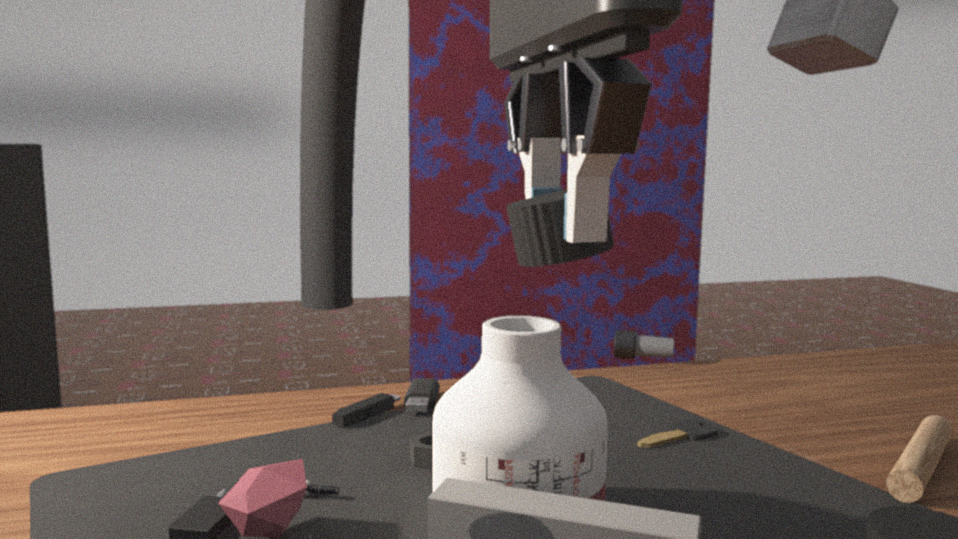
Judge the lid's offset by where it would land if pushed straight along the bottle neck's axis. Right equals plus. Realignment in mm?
-16.5 mm

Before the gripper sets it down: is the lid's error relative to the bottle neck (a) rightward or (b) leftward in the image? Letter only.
a

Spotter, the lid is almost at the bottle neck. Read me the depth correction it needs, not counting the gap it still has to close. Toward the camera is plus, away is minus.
+5.8 mm

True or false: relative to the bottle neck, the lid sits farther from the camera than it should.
True

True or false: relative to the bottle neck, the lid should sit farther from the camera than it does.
False

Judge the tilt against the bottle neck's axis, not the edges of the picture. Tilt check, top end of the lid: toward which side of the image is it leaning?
Left

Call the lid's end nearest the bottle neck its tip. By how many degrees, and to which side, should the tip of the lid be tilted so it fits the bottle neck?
13° to the left

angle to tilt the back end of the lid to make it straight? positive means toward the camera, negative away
-2°

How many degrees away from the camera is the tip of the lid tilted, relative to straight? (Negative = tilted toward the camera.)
2°
